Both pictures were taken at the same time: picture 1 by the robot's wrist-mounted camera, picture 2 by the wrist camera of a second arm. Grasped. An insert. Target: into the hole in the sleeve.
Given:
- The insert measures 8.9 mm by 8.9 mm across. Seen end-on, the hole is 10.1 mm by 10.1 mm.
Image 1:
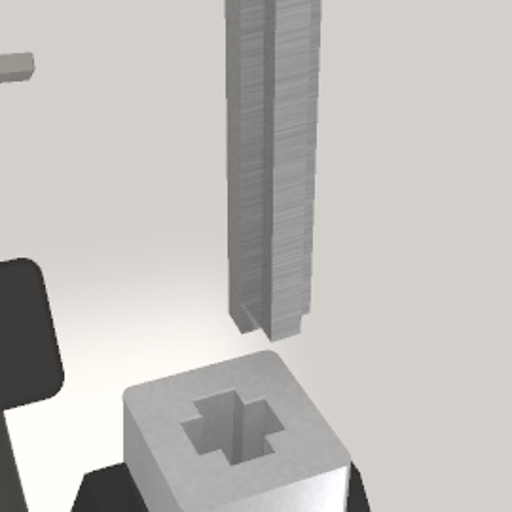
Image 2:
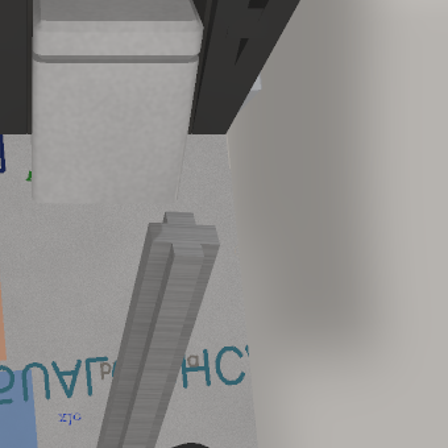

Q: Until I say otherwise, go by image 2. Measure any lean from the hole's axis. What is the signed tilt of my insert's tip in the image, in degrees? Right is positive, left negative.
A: 5°
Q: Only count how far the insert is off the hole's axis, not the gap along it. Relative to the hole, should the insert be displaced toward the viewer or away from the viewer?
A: Away from the viewer
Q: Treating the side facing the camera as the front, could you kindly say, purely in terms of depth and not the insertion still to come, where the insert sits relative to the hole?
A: In front of it
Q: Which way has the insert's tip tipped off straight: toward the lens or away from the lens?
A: Toward the lens, by 3°.
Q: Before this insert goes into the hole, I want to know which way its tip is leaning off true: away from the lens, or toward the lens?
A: Toward the lens
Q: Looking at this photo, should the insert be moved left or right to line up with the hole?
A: It should be moved left.
